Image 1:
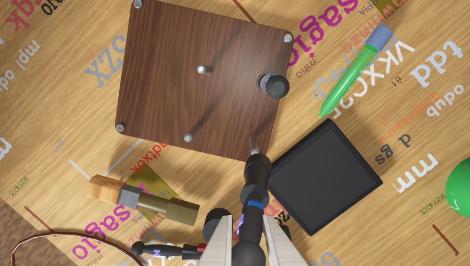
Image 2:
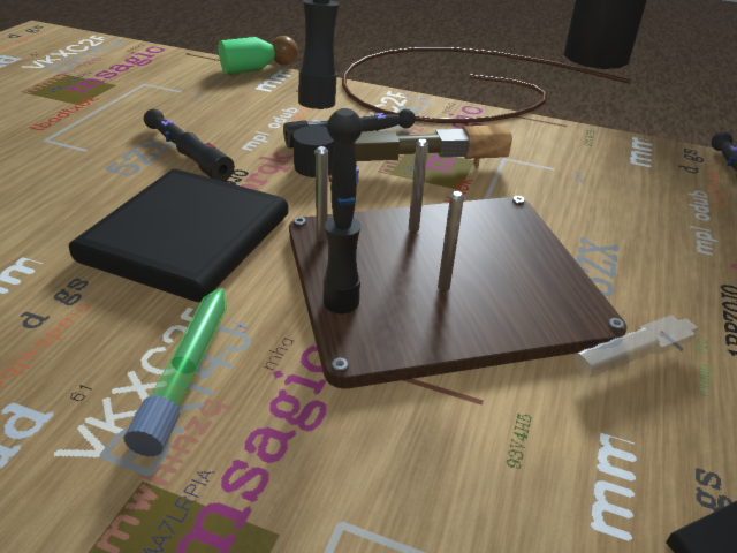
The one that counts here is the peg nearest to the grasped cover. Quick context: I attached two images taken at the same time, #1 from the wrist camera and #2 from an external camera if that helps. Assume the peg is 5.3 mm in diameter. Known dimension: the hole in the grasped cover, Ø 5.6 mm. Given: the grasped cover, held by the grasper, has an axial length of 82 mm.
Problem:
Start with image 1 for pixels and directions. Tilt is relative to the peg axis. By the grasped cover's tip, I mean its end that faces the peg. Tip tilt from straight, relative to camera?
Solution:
4° toward the camera.
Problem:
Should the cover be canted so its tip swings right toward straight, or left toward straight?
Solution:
Left
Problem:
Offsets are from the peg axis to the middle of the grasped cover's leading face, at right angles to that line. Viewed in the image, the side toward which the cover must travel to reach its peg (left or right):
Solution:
Left
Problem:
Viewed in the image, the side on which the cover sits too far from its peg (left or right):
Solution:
Right
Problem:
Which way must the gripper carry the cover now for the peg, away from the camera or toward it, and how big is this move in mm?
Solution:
Toward the camera, 2.0 mm.
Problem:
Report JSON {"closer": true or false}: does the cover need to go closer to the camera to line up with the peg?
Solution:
{"closer": true}
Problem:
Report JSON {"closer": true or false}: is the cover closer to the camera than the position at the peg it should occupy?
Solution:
{"closer": false}
